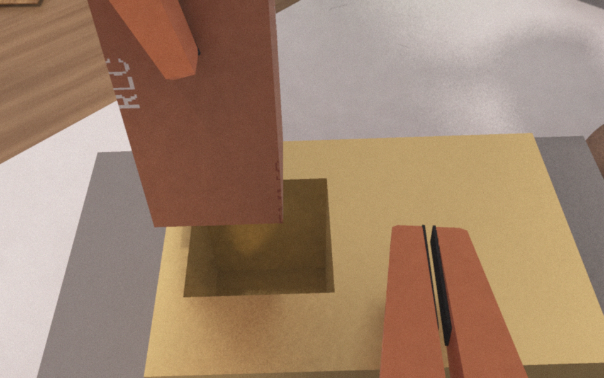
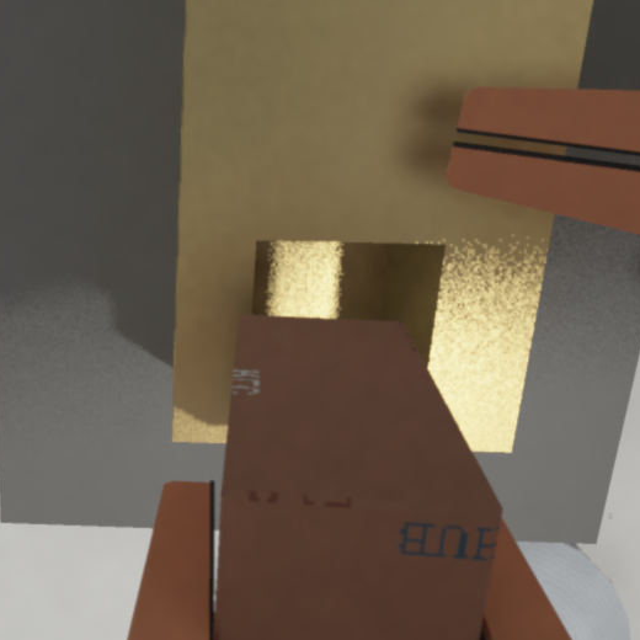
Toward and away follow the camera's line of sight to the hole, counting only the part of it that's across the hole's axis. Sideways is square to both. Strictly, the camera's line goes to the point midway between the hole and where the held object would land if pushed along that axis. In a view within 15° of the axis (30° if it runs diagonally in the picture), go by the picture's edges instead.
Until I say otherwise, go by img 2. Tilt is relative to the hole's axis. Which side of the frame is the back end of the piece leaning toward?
Left

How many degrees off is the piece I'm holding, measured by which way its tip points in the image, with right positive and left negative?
4°

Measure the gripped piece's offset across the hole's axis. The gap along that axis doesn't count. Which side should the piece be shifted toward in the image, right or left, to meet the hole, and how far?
Right, 8.8 mm

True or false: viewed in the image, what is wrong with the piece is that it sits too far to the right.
False

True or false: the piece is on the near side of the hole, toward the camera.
False

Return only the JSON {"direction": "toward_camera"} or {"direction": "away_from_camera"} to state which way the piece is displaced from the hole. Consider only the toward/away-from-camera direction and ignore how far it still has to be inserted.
{"direction": "away_from_camera"}

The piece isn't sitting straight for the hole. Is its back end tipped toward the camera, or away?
Toward

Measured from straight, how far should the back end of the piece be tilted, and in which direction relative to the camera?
3°, away from the camera
